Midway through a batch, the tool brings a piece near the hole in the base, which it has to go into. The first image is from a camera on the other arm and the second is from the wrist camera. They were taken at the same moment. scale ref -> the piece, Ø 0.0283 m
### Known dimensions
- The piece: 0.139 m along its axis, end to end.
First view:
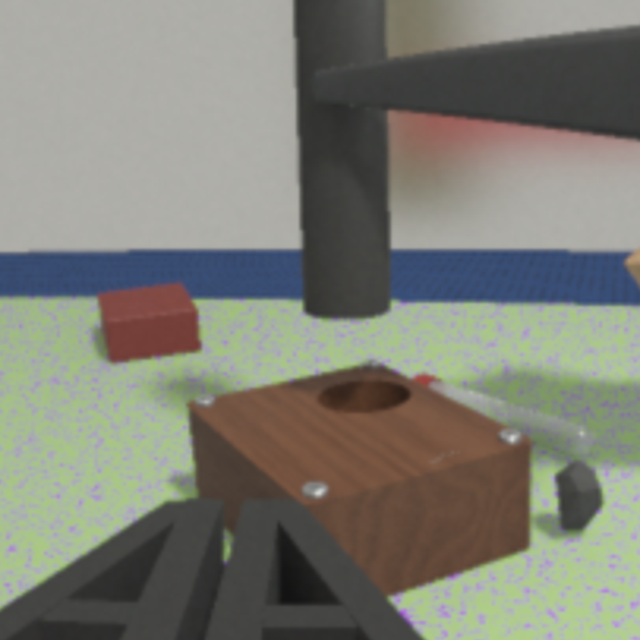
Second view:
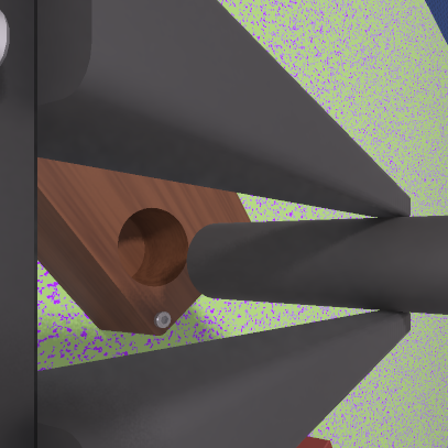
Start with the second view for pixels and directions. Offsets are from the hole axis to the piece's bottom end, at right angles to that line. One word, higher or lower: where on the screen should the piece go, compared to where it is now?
higher
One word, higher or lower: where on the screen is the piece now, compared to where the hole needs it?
lower
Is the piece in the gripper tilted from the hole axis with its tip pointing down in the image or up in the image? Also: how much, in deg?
1 degree up
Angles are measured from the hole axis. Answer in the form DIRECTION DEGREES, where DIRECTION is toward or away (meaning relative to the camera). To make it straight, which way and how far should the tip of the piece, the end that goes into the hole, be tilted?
toward 2
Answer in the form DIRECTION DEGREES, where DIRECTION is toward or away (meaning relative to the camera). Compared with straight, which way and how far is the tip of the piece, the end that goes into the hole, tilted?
away 2
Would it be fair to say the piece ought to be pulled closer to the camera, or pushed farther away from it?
pulled
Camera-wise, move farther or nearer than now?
Nearer
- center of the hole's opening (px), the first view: (364, 395)
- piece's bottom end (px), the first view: (347, 309)
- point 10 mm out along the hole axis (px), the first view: (362, 366)
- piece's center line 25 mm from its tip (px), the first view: (345, 232)
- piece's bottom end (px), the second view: (218, 261)
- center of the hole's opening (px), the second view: (156, 247)
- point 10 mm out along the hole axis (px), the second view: (174, 247)
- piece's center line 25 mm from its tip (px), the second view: (271, 262)
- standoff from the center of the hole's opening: 27.5 mm
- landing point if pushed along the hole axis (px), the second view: (167, 261)
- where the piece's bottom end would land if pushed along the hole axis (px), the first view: (351, 390)
